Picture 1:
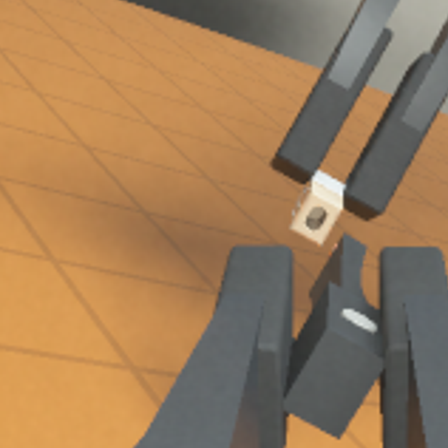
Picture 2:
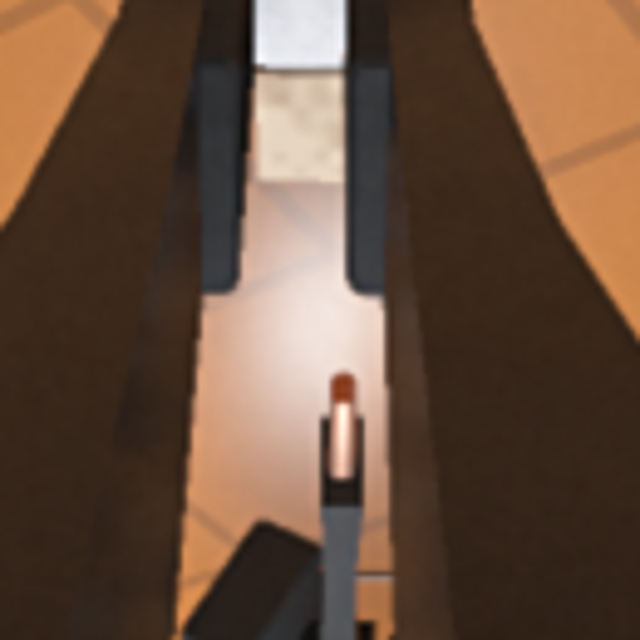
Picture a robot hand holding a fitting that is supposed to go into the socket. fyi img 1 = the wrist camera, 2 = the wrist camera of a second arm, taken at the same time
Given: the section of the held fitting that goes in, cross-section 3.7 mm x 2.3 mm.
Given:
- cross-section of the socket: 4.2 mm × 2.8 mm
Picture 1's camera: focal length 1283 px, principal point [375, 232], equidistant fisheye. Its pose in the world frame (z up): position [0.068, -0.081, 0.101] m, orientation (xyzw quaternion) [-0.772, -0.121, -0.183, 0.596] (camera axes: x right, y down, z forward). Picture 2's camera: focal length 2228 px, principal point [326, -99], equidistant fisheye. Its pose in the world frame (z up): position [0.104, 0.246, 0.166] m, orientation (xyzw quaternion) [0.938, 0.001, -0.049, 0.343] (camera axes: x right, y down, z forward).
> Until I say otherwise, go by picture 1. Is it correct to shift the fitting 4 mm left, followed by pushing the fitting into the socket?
Yes. It's already straight, so go ahead.

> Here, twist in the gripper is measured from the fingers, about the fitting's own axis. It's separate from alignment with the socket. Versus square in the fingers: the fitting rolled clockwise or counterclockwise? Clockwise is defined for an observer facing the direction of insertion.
clockwise
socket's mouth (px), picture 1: [316, 218]
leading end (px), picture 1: [338, 254]
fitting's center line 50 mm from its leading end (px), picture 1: [334, 356]
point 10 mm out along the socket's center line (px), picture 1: [314, 230]
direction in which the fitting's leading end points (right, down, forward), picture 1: [-0.02, -0.21, 0.98]
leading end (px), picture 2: [343, 388]
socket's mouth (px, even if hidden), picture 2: [301, 149]
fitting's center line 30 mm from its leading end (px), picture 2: [339, 594]
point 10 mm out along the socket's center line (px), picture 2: [301, 241]
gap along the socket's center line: 26 mm
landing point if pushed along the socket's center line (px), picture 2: [347, 166]
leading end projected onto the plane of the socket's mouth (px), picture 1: [339, 219]

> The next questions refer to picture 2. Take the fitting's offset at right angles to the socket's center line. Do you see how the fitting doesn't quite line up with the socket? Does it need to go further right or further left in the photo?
It needs to go further left.

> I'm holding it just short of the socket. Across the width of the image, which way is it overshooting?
To the right.
